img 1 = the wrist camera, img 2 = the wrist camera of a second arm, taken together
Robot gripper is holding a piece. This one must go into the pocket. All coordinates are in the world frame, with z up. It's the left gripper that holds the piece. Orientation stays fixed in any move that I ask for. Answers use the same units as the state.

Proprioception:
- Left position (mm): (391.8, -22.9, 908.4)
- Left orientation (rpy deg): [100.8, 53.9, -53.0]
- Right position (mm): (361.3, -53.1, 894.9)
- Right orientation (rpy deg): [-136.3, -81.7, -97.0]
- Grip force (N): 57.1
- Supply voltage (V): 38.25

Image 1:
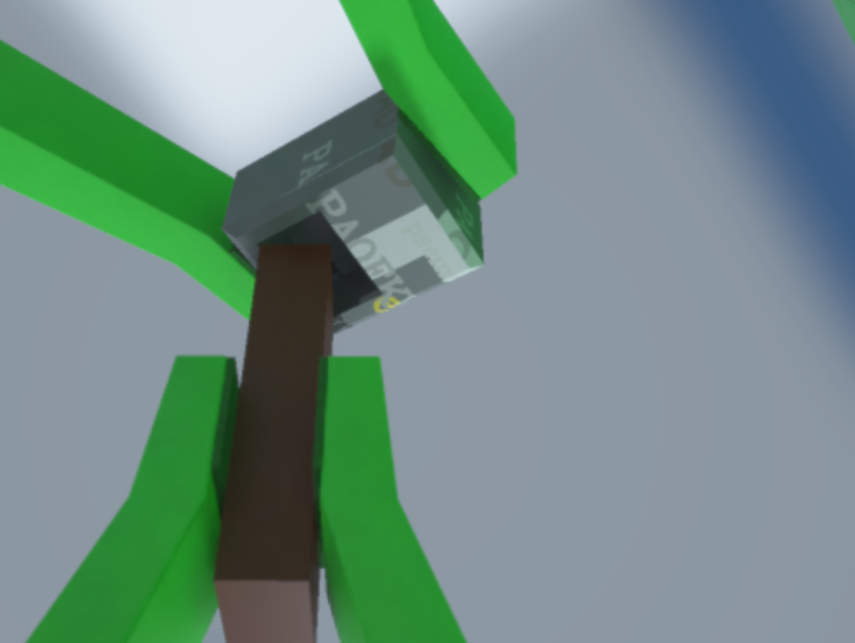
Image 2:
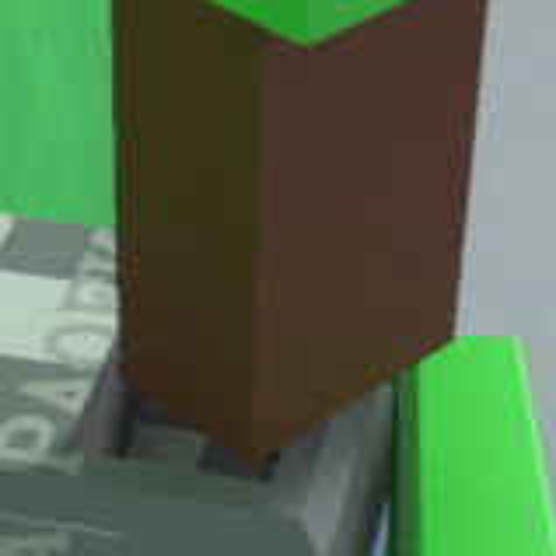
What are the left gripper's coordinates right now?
(391.8, -22.9, 908.4)
